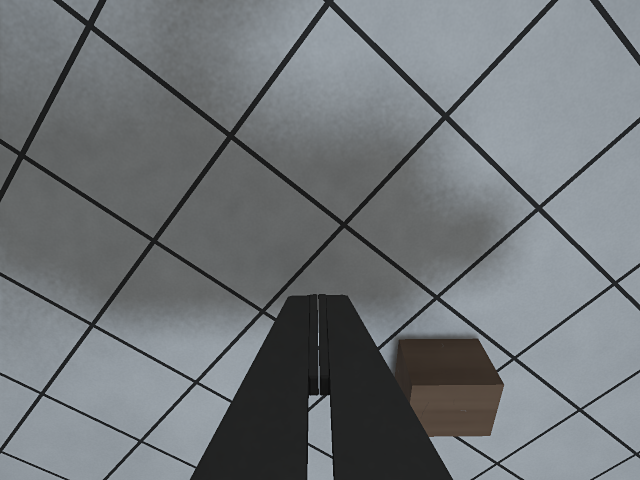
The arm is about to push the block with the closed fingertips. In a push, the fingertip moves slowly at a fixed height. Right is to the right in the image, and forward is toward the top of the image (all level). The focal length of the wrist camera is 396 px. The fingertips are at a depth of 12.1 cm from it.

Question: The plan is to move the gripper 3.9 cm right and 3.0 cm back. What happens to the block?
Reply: It slides along with almost no turn.

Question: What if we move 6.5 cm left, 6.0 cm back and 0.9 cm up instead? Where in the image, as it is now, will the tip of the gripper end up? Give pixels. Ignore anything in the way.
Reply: (130, 460)

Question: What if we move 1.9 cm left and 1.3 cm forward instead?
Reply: (253, 264)

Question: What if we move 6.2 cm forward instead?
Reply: (317, 86)
